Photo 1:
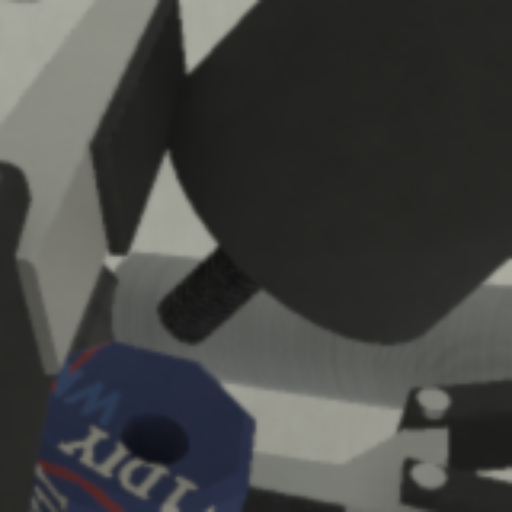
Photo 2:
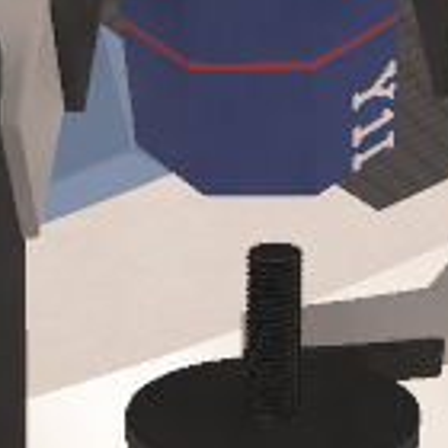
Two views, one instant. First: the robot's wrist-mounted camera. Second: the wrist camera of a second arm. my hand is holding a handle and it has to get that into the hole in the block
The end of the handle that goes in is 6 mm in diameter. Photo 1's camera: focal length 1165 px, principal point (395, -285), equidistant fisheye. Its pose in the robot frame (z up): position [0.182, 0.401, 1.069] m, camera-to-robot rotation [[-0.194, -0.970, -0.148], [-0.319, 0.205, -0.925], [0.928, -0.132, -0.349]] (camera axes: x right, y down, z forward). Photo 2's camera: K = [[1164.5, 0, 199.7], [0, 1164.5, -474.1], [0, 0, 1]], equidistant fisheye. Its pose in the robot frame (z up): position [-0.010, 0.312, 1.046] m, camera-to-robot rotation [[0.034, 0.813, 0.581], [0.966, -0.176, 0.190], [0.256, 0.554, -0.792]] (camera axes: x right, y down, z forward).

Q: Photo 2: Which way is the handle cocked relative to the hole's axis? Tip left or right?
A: Right
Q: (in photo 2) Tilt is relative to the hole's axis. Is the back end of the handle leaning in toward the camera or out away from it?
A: toward
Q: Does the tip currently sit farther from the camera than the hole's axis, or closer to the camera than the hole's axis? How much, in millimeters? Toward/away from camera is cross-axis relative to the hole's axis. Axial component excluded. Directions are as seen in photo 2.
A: Farther, 0.5 mm
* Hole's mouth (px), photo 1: (154, 439)
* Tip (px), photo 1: (180, 322)
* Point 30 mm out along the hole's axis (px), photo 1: (206, 236)
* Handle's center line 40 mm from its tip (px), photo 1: (454, 59)
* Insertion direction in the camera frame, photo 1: [-0.27, 0.94, 0.22]
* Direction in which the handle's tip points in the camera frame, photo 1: [-0.65, 0.75, 0.15]
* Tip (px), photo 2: (275, 250)
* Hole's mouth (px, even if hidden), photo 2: (291, 138)
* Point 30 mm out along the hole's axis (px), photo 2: (299, 333)
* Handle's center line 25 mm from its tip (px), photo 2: (272, 446)
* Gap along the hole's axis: 16.3 mm
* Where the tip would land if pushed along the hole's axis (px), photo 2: (268, 136)
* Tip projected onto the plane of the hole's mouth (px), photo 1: (155, 423)
